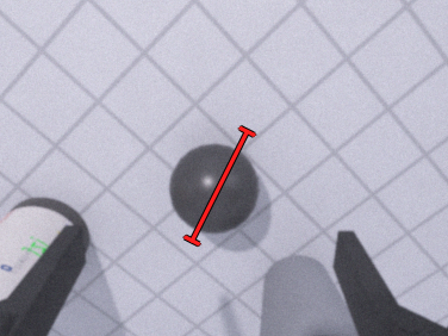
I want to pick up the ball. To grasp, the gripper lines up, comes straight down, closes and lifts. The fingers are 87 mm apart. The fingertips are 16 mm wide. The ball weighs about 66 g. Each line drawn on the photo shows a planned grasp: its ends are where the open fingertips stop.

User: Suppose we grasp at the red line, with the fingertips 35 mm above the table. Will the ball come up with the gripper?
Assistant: Yes.
